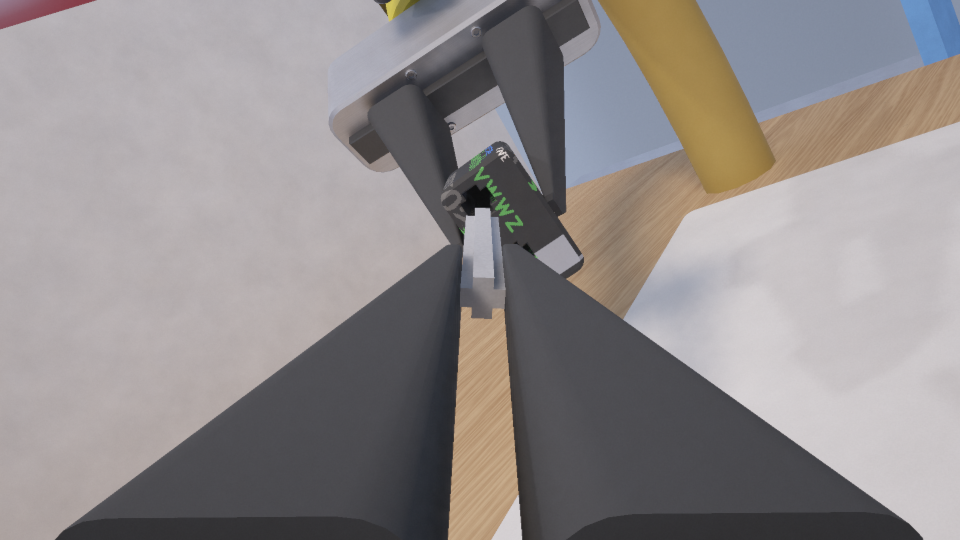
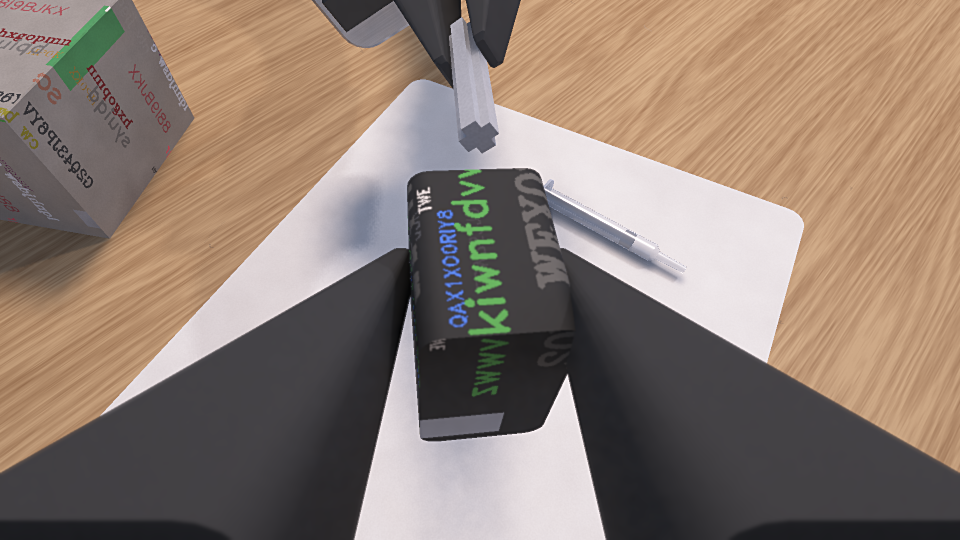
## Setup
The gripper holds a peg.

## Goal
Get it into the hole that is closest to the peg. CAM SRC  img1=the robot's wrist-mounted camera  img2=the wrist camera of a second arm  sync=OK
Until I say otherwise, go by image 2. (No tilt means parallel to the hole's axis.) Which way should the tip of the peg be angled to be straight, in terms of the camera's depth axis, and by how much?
Away from the camera, 5°
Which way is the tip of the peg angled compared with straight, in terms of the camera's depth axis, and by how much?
Toward the camera, 5°
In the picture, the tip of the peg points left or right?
left
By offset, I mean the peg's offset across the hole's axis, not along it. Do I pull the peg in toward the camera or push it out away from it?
Pull it in toward the camera, 2.5 mm.
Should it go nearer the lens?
Yes
